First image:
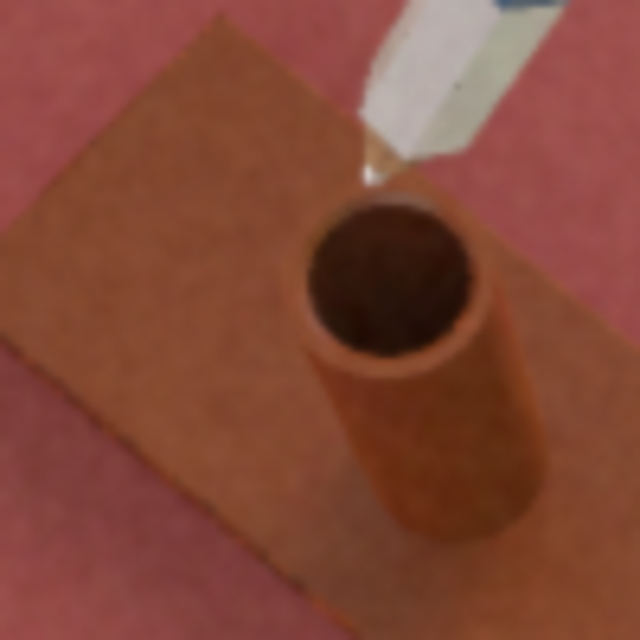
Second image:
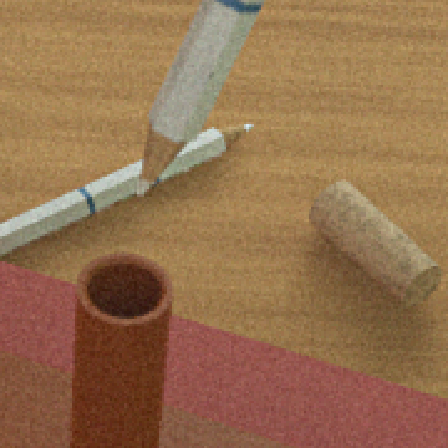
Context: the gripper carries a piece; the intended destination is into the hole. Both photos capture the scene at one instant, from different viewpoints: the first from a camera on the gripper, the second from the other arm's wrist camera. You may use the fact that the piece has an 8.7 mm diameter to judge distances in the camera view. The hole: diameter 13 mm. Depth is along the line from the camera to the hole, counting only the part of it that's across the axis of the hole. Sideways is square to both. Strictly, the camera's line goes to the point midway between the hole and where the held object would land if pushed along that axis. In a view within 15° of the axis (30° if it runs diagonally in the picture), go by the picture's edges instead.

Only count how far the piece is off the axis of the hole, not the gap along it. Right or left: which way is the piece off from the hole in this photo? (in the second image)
It's off to the right.

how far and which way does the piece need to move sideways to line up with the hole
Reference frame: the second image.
1.4 mm left

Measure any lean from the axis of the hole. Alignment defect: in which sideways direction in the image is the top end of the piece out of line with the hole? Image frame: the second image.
Right

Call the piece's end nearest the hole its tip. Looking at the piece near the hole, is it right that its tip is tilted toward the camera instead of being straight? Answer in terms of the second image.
Yes

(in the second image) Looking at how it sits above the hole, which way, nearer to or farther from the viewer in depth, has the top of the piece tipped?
Away from the viewer
